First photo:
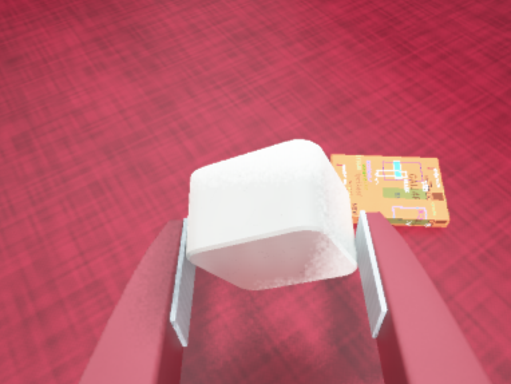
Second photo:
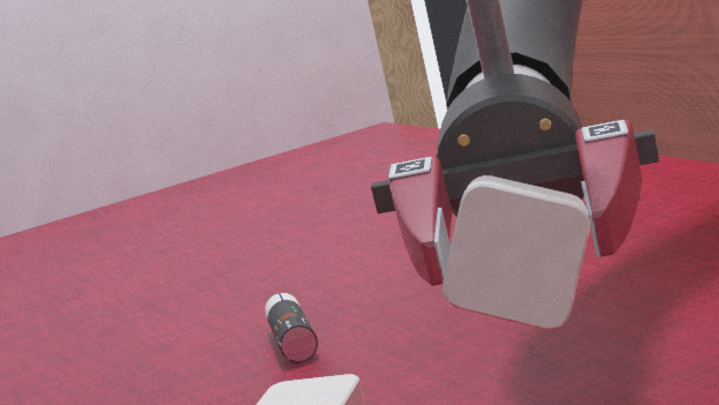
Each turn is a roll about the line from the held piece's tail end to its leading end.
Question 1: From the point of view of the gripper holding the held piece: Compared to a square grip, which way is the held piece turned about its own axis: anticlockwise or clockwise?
anticlockwise
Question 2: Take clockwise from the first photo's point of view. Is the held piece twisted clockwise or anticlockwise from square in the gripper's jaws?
anticlockwise
